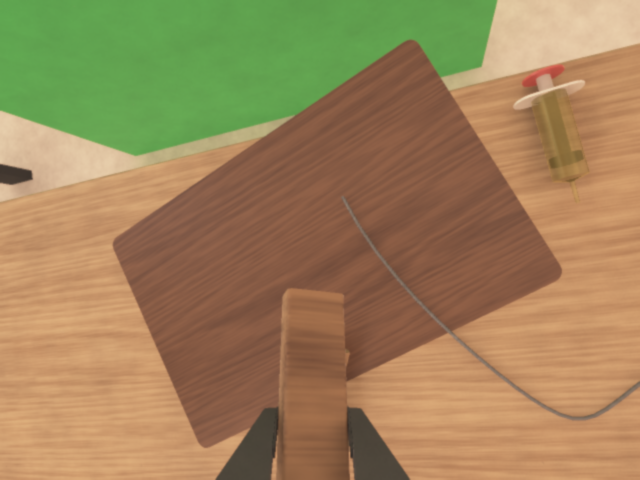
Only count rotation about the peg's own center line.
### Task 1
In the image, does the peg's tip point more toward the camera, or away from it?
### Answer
away
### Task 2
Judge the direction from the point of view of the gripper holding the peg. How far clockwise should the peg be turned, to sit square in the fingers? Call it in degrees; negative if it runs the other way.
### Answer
-16
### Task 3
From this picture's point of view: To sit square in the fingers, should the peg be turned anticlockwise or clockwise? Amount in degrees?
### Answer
anticlockwise, 16°
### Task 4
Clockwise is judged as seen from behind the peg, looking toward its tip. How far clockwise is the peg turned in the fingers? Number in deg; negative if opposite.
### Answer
16
